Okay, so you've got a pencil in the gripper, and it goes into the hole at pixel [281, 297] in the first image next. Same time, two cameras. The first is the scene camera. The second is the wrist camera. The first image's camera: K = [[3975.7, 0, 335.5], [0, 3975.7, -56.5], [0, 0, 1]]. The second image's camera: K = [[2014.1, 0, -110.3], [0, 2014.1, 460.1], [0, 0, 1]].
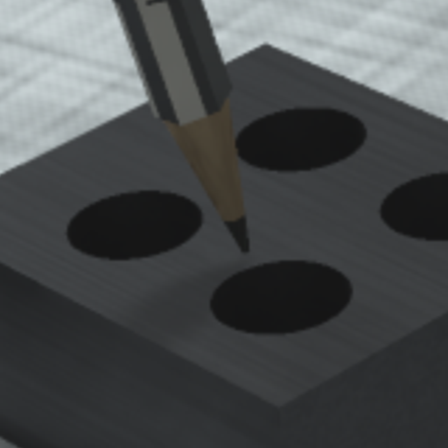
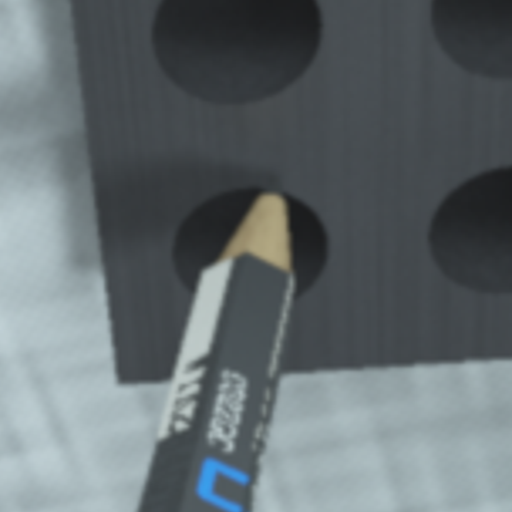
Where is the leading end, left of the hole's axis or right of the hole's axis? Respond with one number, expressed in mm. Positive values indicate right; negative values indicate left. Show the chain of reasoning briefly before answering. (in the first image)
Leading end at (246, 251), hole at (281, 297)
Gap along the axis ≈ 1.1 mm
Pushed straight in, it lands at (247, 259)
Its miss has a component of 29.3 px left
Scale that way ≈ 8.53 px/mm
Offset = 29.3 / 8.53 = 3.4 mm
So: -3.4
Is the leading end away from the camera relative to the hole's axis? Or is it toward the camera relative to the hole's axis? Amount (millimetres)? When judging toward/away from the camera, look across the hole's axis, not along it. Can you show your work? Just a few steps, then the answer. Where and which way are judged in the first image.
The first image: leading end at (246, 251), hole at (281, 297)
The second image: leading end at (276, 180), hole at (250, 251)
Let g be the gap along the axis, d the offset away from the first image's camera, and s the offset to the right in the first image
s ≈ -3.4 mm
In the first image it looks 5.9 mm out along the axis: 0.86 g + 0.51 d = 5.9
In the second image it looks -7.1 mm out along the axis: 0.6 g - 0.63 d + 0.49 s = -7.1
Solving: g = 1.1 mm, d = 9.7 mm
So: Away, 9.7 mm
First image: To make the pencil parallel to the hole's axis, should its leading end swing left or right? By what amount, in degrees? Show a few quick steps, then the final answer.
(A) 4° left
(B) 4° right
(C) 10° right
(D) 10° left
Leading end at (246, 251)
30 mm back along its center line: (171, 39)
If it were straight, that would be at (217, 25)
The difference has a component of 47.4 px left
At about 8.72 px/mm, that's 47.4 / 8.72 = 5.4 mm
Its back end leans asin(5.4 / 30) = 10° that way, so its leading end points right
So: D
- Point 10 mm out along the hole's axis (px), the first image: (272, 222)
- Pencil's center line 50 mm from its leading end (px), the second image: (203, 479)
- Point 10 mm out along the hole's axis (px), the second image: (253, 309)
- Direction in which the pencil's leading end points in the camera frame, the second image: [0.27, -0.61, 0.74]
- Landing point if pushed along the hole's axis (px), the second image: (276, 173)
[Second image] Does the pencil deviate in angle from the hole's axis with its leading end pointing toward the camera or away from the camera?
Away
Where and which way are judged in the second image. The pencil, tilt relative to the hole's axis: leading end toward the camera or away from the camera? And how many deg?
Away, 5°
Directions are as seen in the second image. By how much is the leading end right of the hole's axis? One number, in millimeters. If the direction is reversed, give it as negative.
3.3
